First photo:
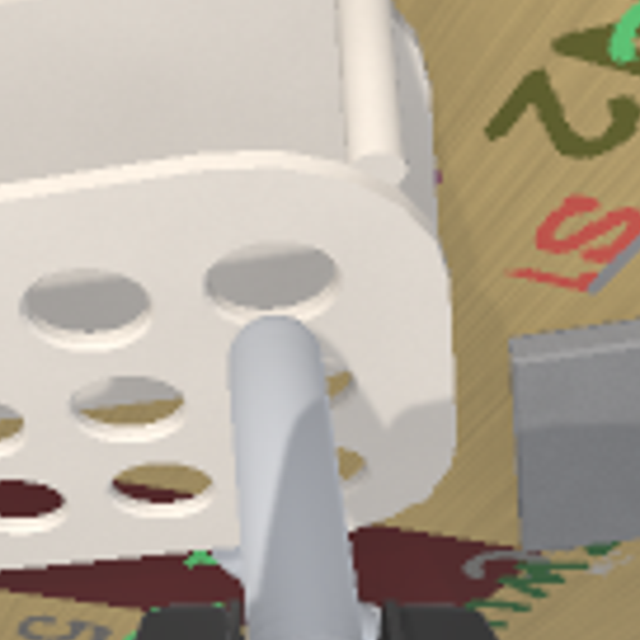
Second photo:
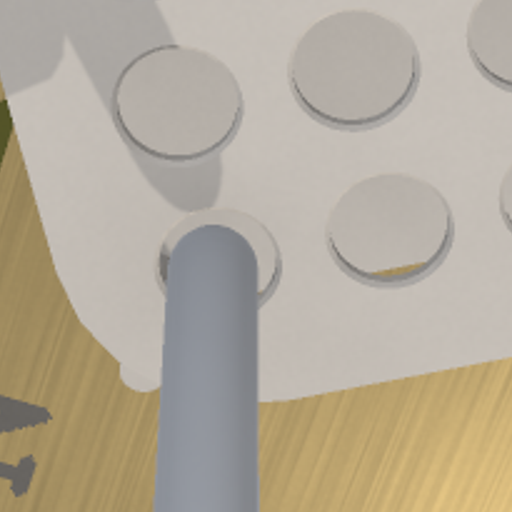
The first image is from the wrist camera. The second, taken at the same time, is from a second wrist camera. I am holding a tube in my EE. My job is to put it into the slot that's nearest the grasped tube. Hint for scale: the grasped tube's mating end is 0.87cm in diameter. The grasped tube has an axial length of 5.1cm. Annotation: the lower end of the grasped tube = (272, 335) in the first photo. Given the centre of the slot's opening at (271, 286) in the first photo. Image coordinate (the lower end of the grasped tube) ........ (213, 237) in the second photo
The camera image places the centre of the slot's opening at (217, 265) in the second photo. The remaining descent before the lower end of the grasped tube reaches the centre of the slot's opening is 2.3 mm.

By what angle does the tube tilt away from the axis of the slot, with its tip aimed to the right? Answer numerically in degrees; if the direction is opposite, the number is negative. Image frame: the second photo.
-1
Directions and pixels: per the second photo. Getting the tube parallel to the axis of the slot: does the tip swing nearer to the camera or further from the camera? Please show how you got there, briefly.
If it were straight, the tube would be seen about 27° from end-on
It's seen about 47° from end-on
Its tail end leans 47 - 27 = 20° further from the camera, so its tip points nearer to the camera
Final answer: Further
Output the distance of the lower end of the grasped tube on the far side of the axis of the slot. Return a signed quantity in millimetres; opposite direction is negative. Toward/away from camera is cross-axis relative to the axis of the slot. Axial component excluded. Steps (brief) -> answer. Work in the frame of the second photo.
The second photo: tip at (213, 237), slot at (217, 265)
The first photo: tip at (272, 335), slot at (271, 286)
Let g be the gap along the axis, d the offset away from the second photo's camera, and s the offset to the right in the second photo
s ≈ -0.5 mm
In the second photo it looks -2.6 mm out along the axis: 0.48 g + 0.88 d = -2.6
In the first photo it looks 4.4 mm out along the axis: 0.8 g - 0.59 d - 0.1 s = 4.4
Solving: g = 2.3 mm, d = -4.2 mm
Final answer: -4.2
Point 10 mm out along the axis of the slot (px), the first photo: (275, 378)
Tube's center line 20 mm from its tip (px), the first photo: (287, 474)
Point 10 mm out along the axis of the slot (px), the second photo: (215, 317)
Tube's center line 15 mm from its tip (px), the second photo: (210, 361)
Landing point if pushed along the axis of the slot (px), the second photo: (214, 226)
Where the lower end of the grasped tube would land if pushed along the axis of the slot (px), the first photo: (271, 314)
